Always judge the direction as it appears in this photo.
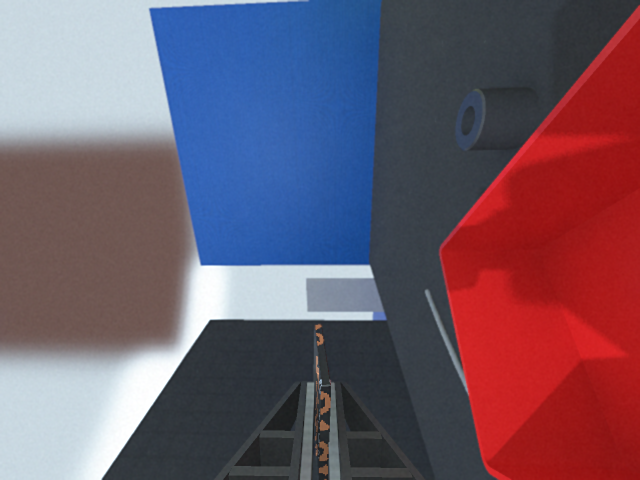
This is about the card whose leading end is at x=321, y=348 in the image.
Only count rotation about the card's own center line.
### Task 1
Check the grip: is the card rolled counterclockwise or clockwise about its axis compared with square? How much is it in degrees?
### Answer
counterclockwise, 5°
